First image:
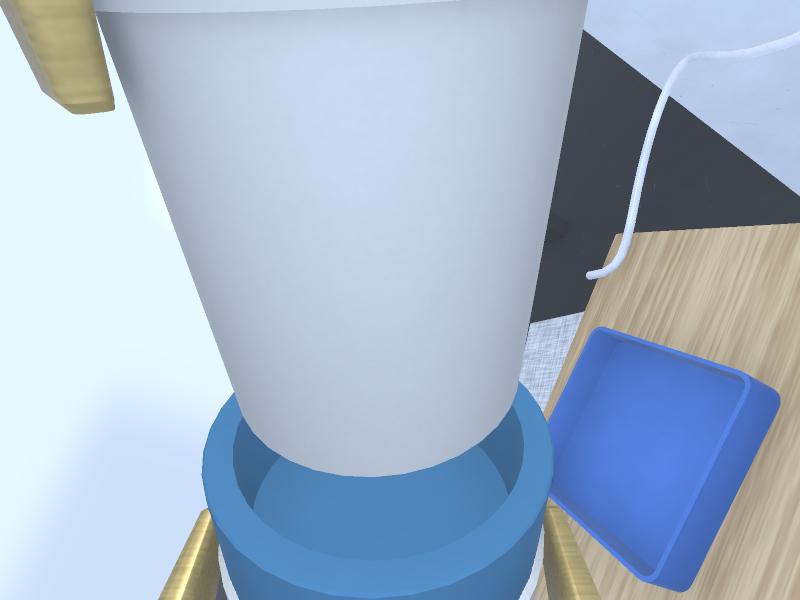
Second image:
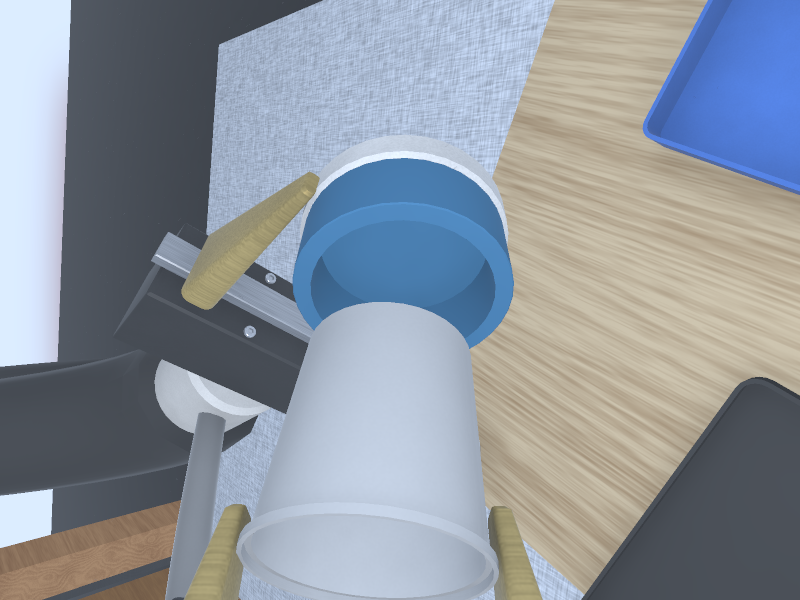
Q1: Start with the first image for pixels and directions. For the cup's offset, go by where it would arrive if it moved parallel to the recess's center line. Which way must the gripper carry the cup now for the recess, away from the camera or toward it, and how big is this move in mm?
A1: Away from the camera, 6.2 mm.

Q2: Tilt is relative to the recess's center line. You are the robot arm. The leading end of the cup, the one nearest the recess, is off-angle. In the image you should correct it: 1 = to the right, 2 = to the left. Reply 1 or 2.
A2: 2

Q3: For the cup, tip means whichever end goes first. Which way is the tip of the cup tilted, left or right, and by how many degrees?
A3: Right, 2 degrees

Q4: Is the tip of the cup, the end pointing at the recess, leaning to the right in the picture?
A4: Yes

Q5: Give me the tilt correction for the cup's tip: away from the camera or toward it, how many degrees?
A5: Toward the camera, 2°
